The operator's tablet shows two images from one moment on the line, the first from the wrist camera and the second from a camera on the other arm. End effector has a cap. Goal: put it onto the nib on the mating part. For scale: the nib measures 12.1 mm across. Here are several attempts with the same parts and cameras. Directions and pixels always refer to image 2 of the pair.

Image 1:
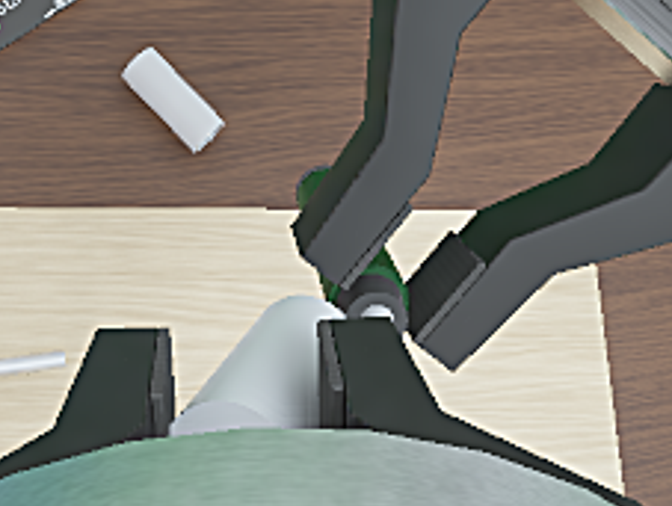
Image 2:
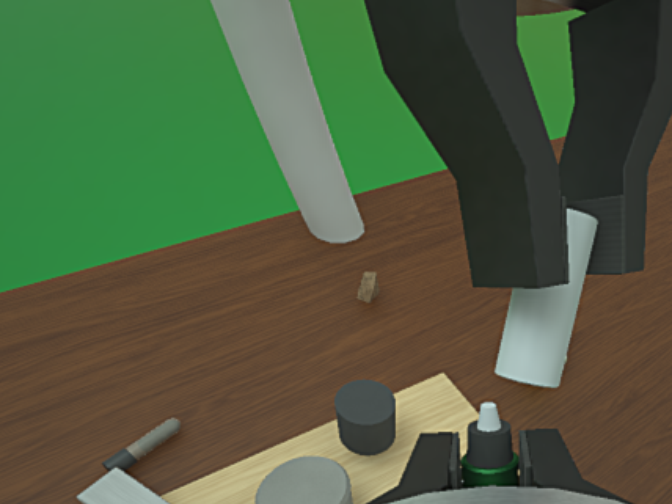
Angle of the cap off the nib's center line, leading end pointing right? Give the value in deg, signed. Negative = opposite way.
-13
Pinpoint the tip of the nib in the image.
[488, 405]
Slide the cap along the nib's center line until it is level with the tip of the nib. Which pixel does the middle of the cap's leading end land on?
[526, 392]

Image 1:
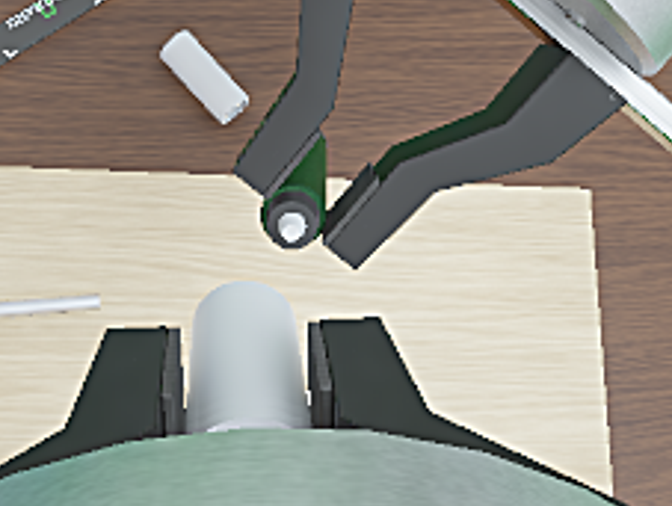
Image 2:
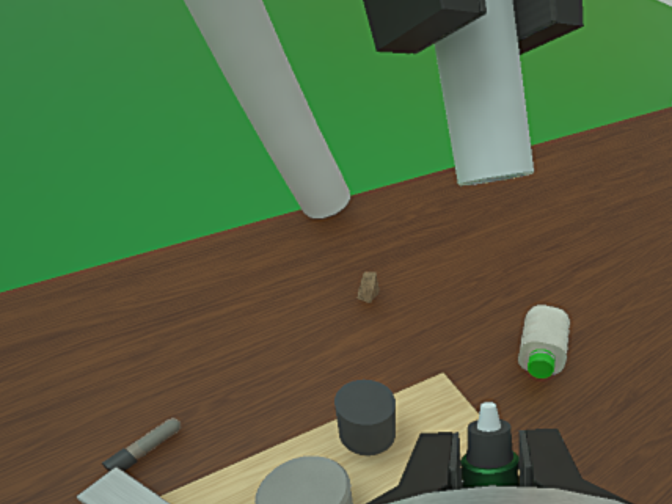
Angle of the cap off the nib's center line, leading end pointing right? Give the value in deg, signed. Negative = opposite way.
+8
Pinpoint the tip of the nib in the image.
[488, 405]
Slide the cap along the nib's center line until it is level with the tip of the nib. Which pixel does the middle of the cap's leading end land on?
[500, 397]

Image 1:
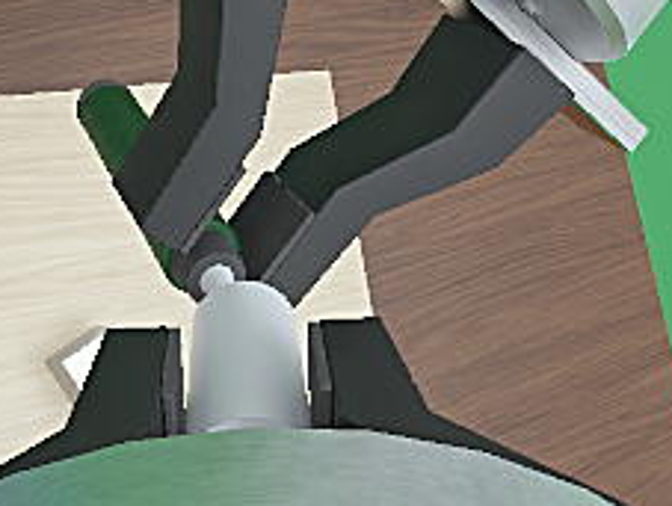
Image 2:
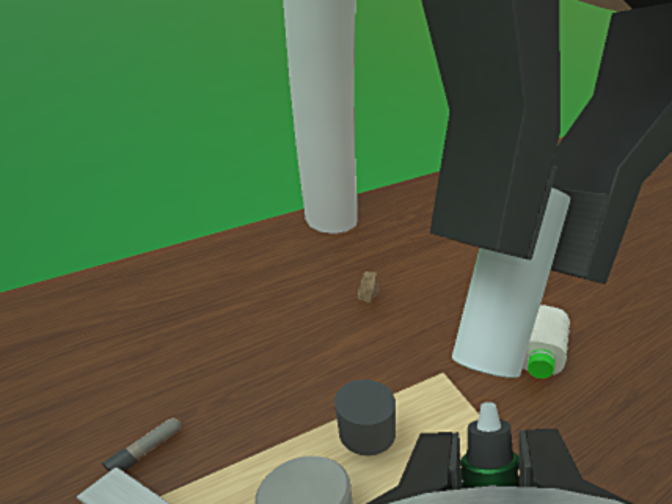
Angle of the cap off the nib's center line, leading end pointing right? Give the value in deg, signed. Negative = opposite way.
-17
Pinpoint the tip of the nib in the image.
[488, 405]
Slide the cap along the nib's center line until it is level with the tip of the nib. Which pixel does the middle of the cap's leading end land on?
[487, 404]

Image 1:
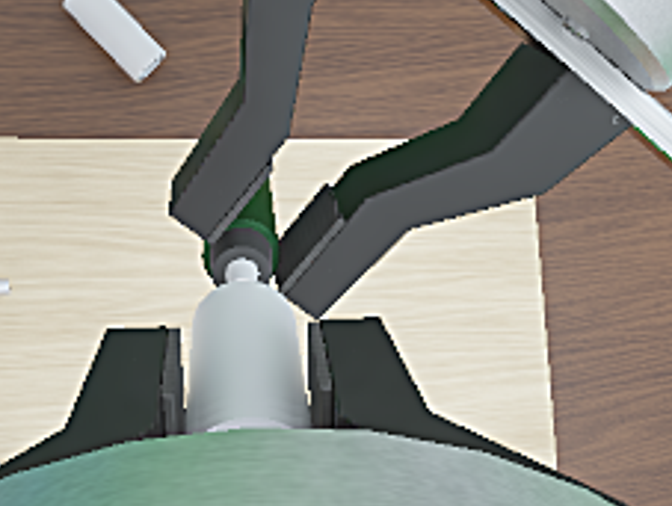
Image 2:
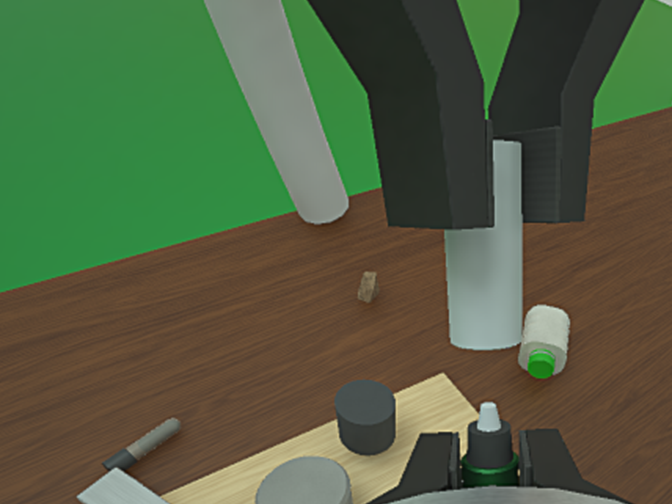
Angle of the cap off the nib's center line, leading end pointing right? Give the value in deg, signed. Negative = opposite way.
0
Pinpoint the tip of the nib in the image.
[488, 405]
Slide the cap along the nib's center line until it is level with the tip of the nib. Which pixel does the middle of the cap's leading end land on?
[488, 405]
